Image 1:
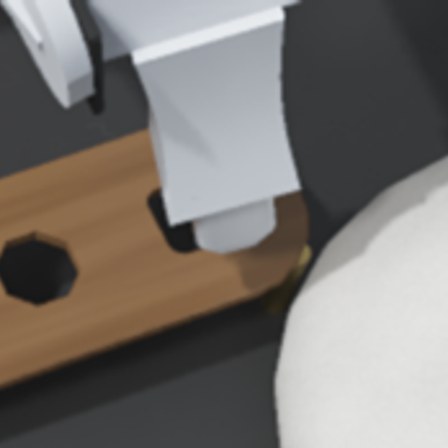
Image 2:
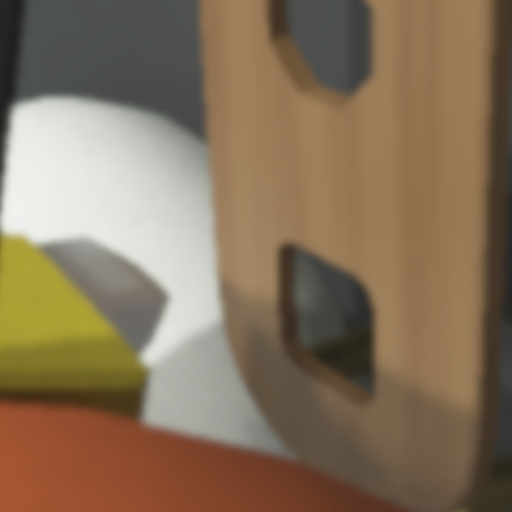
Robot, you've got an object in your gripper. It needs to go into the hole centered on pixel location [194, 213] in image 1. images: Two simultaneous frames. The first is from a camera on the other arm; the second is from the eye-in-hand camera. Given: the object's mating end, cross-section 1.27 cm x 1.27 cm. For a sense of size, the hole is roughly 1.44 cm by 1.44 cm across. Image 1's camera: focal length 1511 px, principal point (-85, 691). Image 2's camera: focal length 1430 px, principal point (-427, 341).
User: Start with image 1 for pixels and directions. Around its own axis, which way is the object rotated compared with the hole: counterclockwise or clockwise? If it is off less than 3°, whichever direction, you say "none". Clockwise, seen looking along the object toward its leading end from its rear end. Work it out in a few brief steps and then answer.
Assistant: Across its leading end, its midline runs from (213, 238) to (256, 226)
Matched to the hole, that would run from (214, 242) to (254, 222)
So it's rolled about 15° clockwise
=> Clockwise
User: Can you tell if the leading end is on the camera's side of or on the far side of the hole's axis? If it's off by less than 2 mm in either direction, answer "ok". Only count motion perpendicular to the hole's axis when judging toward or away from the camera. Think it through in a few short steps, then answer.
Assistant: Image 1: leading end at (234, 232), hole at (194, 213)
Image 2: leading end at (139, 302), hole at (324, 323)
Let g be the gap along the axis, d the offset away from image 1's camera, and s the offset to the right in image 1
s ≈ 7.5 mm
In image 1 it looks -1.3 mm out along the axis: 0.6 g + 0.8 d - 0.02 s = -1.3
In image 2 it looks 15.4 mm out along the axis: 0.86 g - 0.12 d + 0.49 s = 15.4
Solving: g = 12.2 mm, d = -10.6 mm
=> Camera's side
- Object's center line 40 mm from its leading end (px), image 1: (206, 58)
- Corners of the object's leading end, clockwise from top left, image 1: (209, 221), (252, 209), (260, 243), (217, 255)
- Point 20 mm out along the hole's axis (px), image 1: (216, 140)
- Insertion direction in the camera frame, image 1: [-0.01, 0.30, 0.95]
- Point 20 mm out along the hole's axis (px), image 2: (136, 386)
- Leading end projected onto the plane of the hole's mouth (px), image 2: (244, 267)
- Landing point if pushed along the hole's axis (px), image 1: (220, 272)
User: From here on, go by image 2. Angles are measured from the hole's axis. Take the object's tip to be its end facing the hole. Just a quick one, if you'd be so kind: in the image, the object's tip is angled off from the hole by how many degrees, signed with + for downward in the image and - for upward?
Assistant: +6°
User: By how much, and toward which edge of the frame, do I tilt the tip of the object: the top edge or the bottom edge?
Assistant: 6° toward the top edge
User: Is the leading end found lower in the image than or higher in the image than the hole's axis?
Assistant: Higher
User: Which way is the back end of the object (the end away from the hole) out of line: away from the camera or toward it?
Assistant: Toward it
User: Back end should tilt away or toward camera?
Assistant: away
